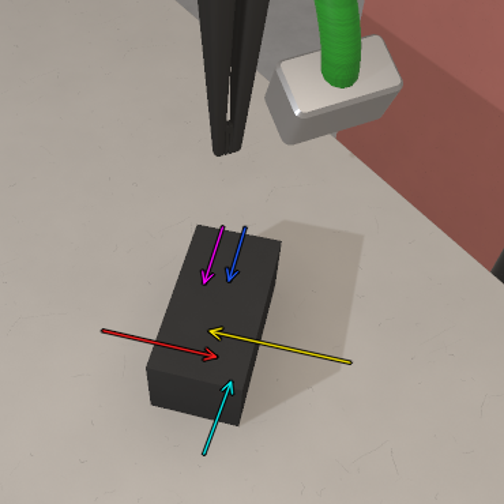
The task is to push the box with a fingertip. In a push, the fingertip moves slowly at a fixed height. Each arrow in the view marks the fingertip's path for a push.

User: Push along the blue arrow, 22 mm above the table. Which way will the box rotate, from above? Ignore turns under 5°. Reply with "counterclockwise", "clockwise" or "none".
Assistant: none
